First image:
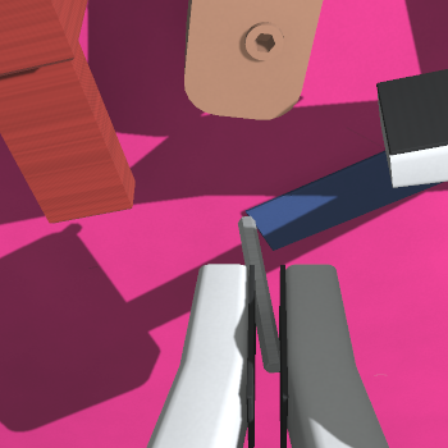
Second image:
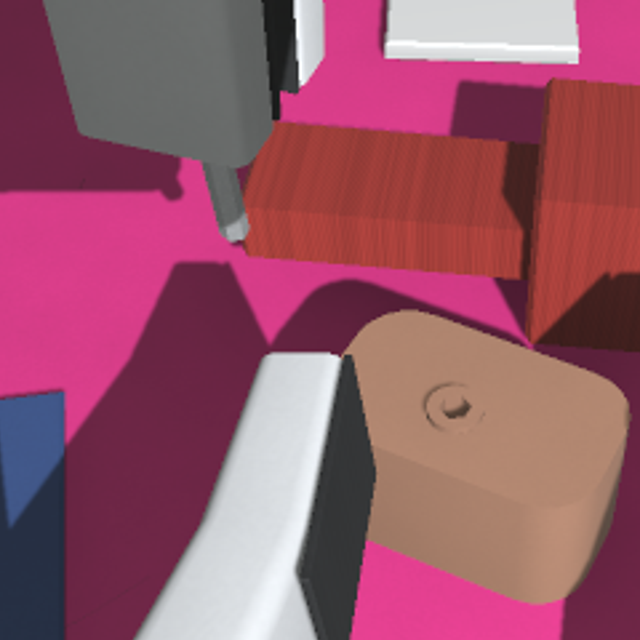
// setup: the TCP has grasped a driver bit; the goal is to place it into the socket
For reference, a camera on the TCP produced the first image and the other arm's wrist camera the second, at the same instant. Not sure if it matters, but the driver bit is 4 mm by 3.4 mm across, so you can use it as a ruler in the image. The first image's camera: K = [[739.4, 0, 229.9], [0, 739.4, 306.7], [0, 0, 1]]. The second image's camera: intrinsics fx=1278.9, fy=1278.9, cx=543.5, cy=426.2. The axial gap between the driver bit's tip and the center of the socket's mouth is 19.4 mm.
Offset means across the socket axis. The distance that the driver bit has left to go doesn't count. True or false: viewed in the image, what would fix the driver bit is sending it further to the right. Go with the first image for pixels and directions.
True
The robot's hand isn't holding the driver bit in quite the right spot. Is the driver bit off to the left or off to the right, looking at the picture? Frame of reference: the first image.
It's off to the left.
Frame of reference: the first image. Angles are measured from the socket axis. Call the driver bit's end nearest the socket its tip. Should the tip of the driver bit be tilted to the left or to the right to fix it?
The tip should be tilted to the right.
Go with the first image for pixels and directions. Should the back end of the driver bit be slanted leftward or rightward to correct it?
It should be slanted leftward.
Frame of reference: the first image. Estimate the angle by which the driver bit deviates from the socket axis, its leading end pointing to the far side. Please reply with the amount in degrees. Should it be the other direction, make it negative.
-1
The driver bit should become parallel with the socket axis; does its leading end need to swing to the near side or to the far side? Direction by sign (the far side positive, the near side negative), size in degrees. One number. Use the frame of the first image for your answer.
1
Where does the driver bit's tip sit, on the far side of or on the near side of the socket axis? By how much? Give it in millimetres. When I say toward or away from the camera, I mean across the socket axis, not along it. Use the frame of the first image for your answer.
Far side, 32 mm
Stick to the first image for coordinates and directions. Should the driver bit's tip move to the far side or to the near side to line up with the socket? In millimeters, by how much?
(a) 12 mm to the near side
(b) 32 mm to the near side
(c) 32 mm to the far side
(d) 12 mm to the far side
b
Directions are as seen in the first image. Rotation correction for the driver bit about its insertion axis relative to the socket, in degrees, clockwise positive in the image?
+10
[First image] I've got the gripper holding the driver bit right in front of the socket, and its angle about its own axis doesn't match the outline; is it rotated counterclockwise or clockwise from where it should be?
It's rotated 10° counterclockwise from where it should be.
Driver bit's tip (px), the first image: [246, 221]
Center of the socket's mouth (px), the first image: [264, 42]
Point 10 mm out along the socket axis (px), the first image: [267, 68]
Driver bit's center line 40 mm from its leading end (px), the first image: [273, 362]
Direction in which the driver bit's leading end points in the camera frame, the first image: [-0.11, -0.75, 0.65]
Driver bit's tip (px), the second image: [235, 232]
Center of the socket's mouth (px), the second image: [455, 406]
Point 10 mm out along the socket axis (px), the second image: [455, 358]
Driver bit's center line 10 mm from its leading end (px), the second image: [221, 178]
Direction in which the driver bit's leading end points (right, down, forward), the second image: [-0.02, 0.57, 0.82]
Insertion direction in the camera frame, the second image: [-0.06, 0.64, 0.77]
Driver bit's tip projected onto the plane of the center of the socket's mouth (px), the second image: [251, 332]
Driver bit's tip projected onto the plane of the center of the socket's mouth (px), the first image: [243, 168]
